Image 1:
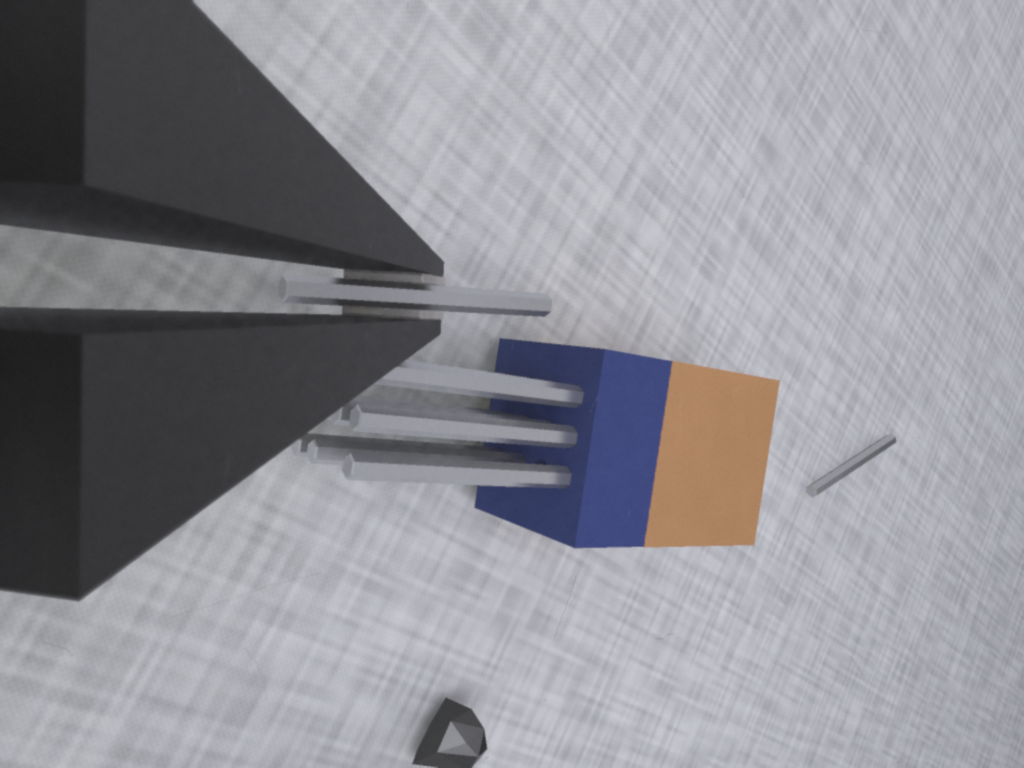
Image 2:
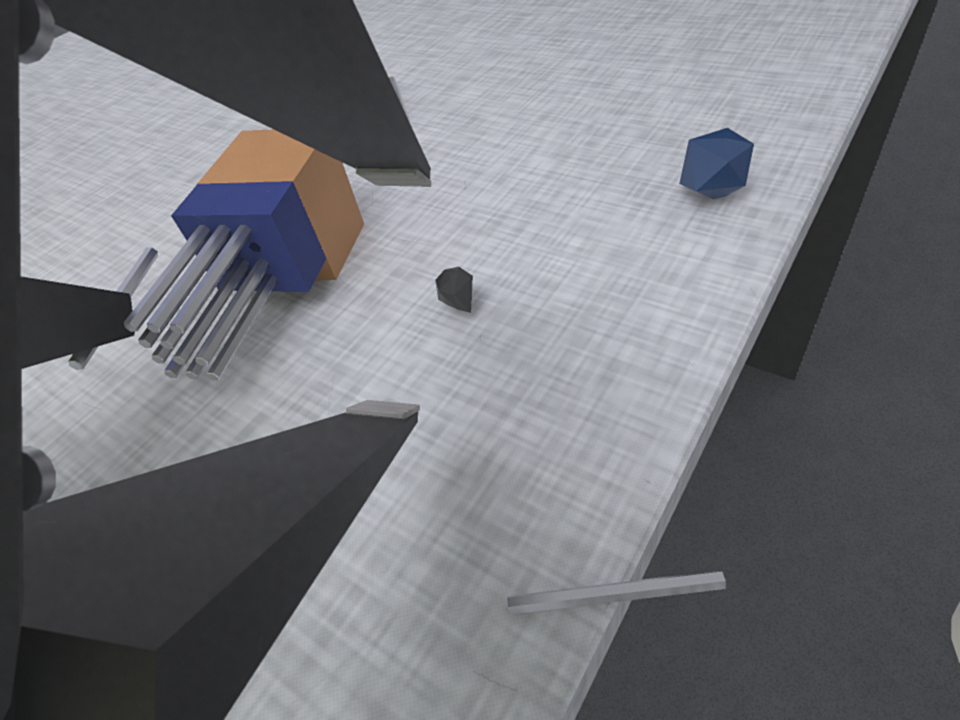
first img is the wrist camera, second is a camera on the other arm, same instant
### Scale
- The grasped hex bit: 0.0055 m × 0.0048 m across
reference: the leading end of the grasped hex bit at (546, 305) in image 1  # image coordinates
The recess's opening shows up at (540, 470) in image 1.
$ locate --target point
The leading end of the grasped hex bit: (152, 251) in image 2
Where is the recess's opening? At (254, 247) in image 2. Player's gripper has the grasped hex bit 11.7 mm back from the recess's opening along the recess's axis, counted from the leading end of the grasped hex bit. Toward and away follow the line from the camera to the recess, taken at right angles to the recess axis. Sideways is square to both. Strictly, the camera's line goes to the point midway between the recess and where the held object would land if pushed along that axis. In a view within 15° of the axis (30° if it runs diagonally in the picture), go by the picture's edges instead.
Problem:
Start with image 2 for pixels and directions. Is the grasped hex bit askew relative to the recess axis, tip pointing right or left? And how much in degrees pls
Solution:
left, 4°
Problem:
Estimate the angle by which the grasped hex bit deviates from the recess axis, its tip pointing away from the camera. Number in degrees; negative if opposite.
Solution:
5
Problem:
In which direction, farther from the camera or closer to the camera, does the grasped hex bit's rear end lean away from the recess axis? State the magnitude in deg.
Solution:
closer, 5°
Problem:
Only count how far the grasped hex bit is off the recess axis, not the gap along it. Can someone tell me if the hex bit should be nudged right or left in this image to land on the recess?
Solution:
It should be nudged right.
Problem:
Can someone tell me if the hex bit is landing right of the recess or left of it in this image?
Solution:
It's landing left of it.
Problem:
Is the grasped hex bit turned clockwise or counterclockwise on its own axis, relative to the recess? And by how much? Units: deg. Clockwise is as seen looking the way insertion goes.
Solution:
0°
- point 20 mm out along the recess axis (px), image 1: (475, 466)
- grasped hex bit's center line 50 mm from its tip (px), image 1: (352, 292)
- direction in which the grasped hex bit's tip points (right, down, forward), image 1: [0.80, -0.01, 0.60]
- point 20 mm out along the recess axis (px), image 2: (234, 278)
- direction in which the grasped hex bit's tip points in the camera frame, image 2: [0.08, -0.76, 0.65]
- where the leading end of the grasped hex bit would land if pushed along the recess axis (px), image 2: (166, 234)
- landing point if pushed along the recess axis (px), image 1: (582, 313)
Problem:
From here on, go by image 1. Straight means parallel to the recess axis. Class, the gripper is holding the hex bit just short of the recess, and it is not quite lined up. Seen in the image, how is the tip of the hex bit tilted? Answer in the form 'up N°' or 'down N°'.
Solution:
up 7°
